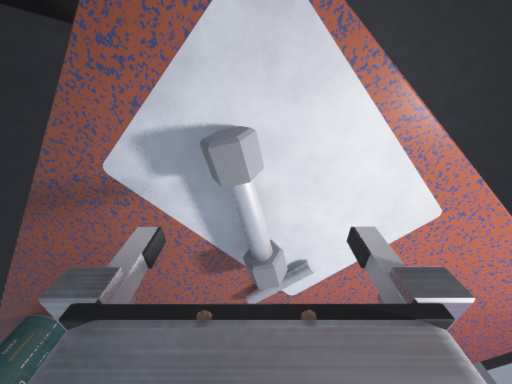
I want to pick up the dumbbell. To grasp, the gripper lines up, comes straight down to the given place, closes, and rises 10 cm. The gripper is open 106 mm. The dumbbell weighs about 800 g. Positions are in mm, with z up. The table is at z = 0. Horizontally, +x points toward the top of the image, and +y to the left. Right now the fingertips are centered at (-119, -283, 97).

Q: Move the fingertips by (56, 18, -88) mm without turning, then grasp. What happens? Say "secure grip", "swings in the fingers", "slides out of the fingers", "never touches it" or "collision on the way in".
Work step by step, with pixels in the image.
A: Open fingertips: (169, 107) and (299, 107)
Their height above the table: 9 mm
Way in: clear.
Between the pads: nothing. They close 8 mm to the side of it.
Answer: never touches it

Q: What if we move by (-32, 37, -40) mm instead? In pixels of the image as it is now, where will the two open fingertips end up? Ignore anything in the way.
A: (147, 230) and (275, 229)

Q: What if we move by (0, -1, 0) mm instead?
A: (166, 233) and (349, 233)

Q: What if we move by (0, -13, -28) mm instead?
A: (198, 206) and (349, 205)

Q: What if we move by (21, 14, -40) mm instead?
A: (160, 171) and (312, 171)

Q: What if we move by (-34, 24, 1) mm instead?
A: (138, 274) and (300, 274)

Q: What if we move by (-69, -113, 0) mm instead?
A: (336, 303) and (477, 303)

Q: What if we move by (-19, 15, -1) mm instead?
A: (148, 255) and (317, 255)

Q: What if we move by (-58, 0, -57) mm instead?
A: (201, 238) and (310, 238)
